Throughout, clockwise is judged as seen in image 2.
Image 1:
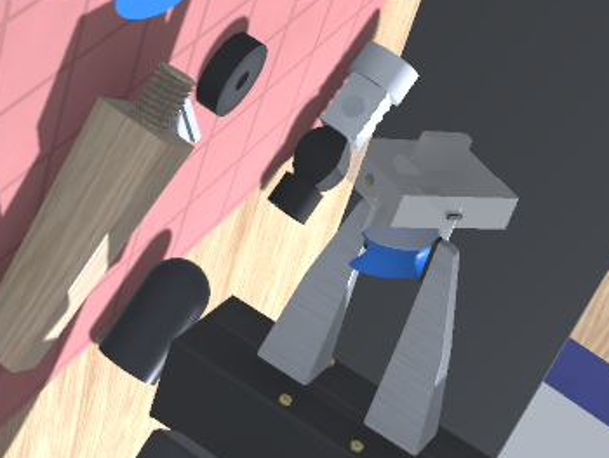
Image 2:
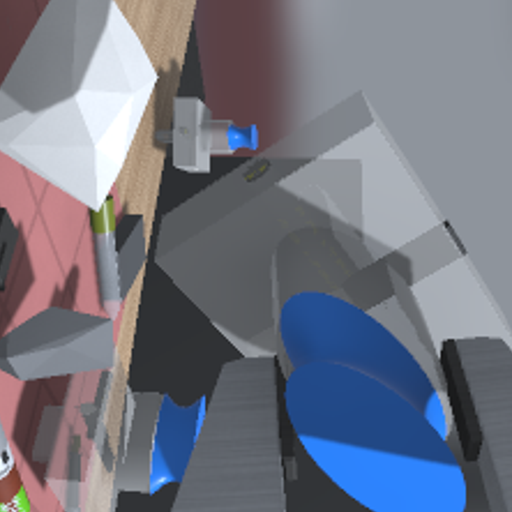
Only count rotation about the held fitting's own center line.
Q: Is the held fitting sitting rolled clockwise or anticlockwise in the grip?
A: Anticlockwise
